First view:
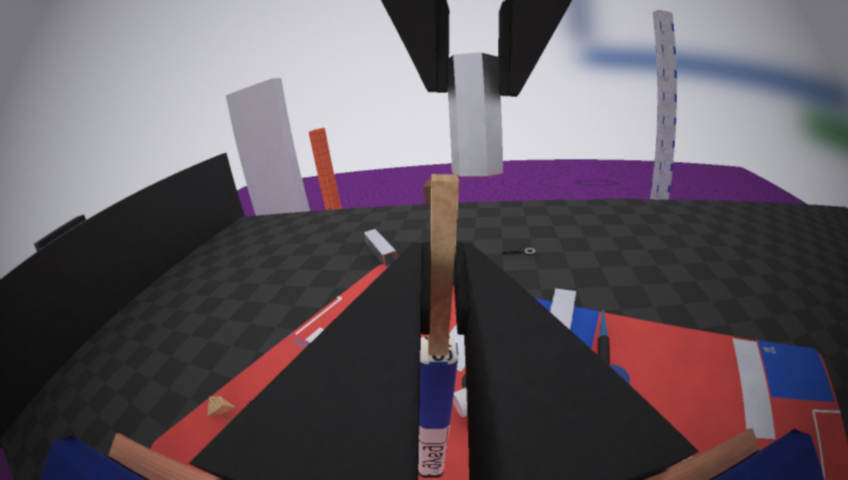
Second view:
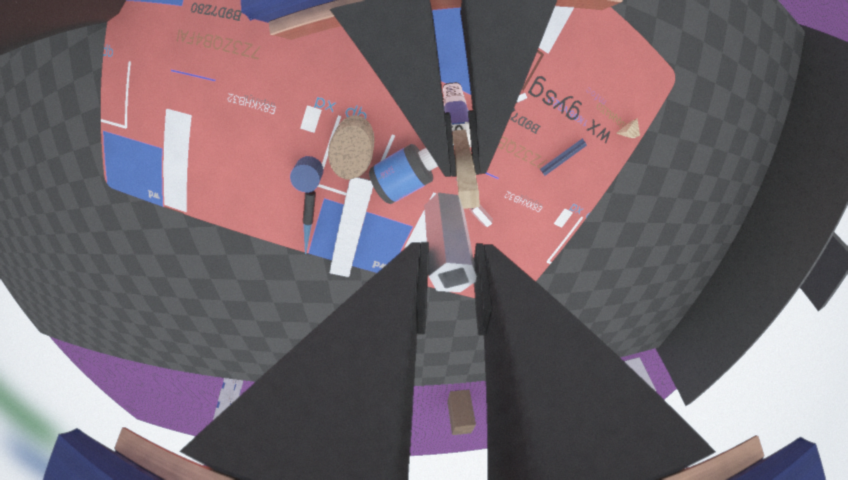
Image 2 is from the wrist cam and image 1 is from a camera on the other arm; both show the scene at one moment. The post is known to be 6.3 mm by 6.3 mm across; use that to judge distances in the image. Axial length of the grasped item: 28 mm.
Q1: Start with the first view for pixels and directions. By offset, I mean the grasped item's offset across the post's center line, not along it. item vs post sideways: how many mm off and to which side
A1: 7.8 mm, right

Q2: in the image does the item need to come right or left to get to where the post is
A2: left

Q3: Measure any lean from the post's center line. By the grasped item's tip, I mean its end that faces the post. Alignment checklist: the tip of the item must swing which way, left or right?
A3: left

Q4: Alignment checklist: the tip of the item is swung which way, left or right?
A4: right

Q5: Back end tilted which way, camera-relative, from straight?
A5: Away from the camera.

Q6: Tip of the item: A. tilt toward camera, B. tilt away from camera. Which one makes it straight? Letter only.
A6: B

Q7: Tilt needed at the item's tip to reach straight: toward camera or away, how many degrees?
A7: Away, 5.6°

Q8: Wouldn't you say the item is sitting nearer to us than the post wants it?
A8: No
